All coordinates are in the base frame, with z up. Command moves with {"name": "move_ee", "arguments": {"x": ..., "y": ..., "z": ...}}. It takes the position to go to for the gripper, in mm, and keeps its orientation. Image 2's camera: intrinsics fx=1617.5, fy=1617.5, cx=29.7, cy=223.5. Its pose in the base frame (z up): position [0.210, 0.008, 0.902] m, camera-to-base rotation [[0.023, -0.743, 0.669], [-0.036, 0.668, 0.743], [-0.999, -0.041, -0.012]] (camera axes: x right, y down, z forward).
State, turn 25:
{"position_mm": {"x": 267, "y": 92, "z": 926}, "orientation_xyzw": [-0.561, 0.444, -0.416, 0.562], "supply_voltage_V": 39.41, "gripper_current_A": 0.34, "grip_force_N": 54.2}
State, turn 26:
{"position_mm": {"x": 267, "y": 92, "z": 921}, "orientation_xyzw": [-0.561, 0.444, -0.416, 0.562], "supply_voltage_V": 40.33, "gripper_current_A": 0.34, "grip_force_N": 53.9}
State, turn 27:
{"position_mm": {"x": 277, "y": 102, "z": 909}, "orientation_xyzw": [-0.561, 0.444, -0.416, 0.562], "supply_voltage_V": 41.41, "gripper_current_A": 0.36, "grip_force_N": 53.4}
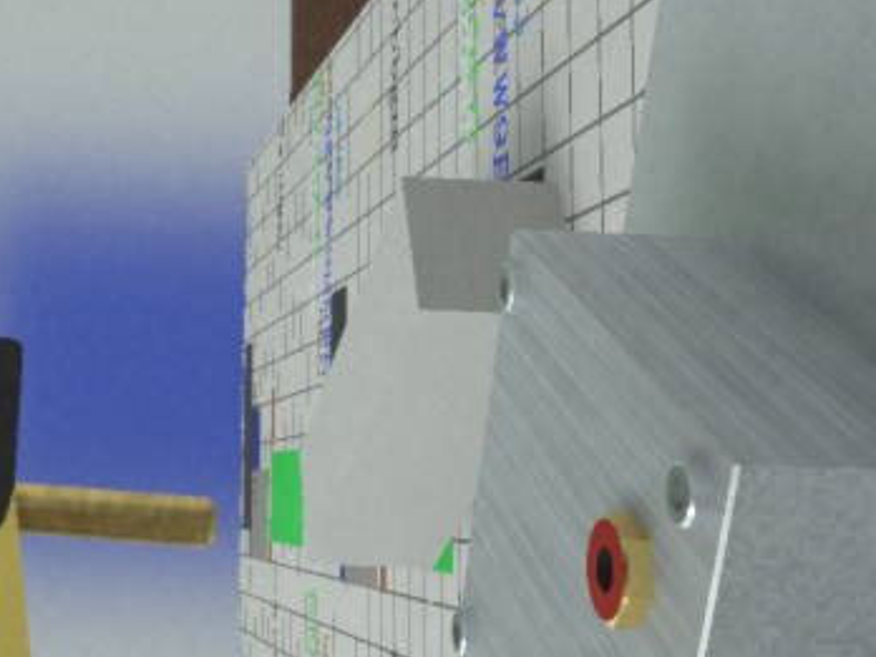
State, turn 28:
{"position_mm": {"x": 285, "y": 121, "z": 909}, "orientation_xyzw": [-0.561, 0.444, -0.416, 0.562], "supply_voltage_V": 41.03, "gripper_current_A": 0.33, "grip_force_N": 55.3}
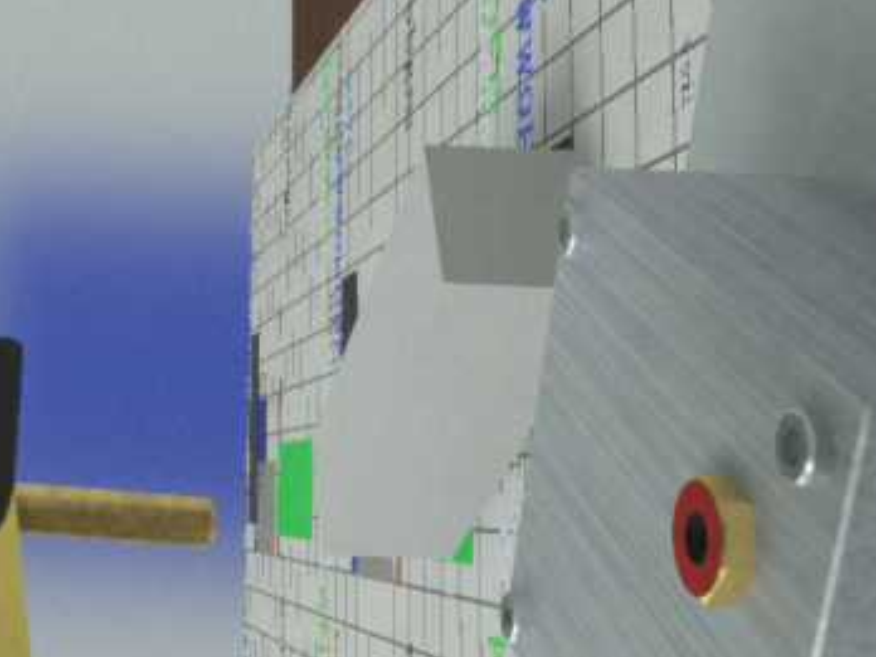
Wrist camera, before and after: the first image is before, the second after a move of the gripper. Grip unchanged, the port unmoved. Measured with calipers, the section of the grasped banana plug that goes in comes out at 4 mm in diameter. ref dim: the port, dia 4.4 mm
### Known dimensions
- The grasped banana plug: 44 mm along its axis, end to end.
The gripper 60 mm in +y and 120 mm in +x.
{"name": "move_ee", "arguments": {"x": 405, "y": 181, "z": 909}}
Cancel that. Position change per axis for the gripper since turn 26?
{"x": 18, "y": 29, "z": -12}
